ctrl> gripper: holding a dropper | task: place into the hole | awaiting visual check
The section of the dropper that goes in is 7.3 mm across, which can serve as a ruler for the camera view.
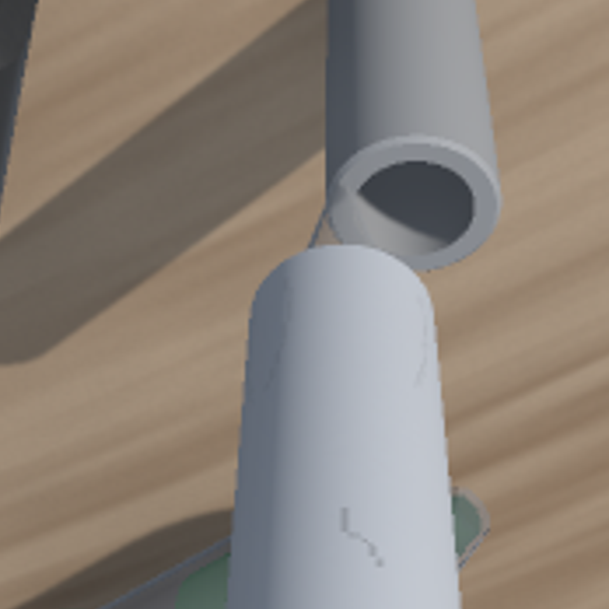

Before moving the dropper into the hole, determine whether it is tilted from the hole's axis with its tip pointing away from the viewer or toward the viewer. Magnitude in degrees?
9° away

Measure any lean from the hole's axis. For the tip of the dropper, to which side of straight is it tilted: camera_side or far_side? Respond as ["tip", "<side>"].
["tip", "far_side"]

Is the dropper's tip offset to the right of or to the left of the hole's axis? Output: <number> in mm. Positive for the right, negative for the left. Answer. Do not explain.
-5.1

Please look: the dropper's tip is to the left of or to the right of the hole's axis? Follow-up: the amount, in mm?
5.1 mm left

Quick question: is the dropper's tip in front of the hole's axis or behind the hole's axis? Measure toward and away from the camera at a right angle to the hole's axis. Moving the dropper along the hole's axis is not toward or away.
In front

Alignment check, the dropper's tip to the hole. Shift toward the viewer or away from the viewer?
Away

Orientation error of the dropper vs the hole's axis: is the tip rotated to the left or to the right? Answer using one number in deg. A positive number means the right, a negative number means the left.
0

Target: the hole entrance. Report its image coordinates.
[414, 209]

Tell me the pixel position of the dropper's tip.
[341, 192]

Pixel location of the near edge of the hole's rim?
[413, 161]

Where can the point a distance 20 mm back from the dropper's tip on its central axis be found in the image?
[341, 353]

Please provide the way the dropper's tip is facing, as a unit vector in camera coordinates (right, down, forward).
[0.00, -0.32, 0.95]

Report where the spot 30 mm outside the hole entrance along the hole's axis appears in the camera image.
[433, 531]

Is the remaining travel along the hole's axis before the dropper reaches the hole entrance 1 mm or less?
Yes

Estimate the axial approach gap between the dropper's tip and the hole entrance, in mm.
0.3

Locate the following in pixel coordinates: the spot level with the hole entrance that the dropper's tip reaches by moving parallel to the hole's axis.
[341, 190]
